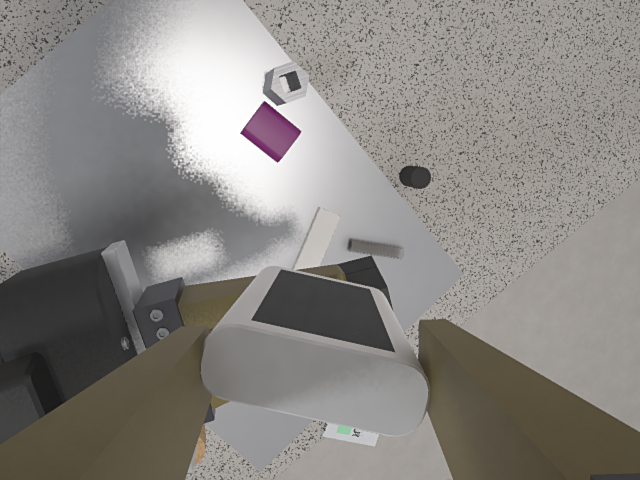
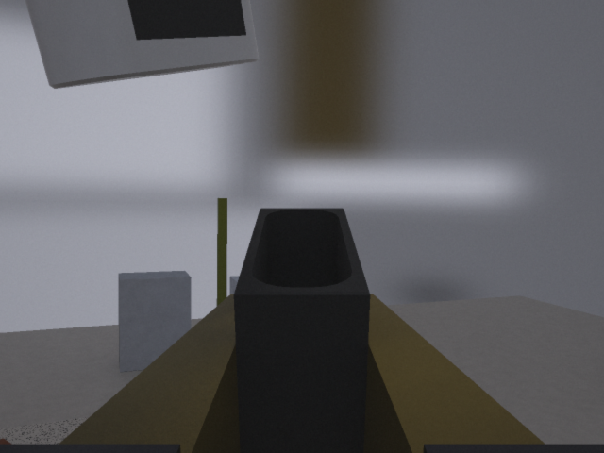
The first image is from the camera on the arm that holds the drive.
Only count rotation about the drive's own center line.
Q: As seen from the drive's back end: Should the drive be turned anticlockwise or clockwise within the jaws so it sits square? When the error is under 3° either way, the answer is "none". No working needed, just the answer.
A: anticlockwise
